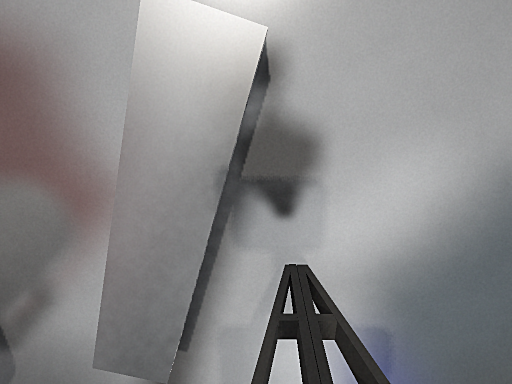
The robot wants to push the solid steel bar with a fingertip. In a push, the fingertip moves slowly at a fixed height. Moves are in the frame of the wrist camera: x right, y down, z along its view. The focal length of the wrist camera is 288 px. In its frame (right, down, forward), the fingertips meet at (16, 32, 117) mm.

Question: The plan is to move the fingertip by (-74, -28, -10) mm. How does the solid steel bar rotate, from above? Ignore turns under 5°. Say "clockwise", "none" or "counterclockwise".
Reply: counterclockwise

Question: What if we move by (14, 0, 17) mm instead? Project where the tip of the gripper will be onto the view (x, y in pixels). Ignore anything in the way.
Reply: (320, 260)

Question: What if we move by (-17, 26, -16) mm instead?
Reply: (253, 358)
